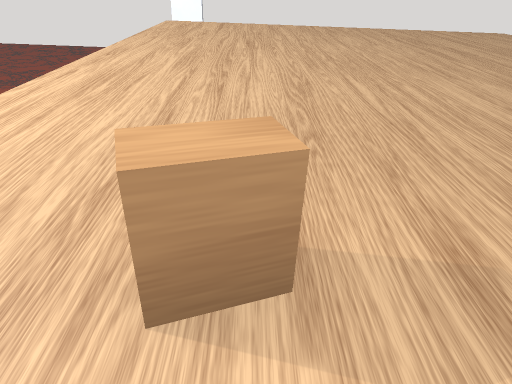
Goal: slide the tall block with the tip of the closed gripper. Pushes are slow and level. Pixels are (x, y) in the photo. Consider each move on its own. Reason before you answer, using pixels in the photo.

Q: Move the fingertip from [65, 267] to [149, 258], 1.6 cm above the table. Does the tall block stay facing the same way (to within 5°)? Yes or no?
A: Center of mass: [211, 217]
Looking along the push, its line passes 0.1 cm left of the center of mass.
That leaves almost no lever to turn it.
Answer: Yes

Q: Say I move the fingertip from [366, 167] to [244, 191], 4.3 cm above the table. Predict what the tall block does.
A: Center of mass: [211, 217]
The line of the push goes through the center of mass.
That leaves almost no lever to turn it.
Answer: It slides along with almost no turn.
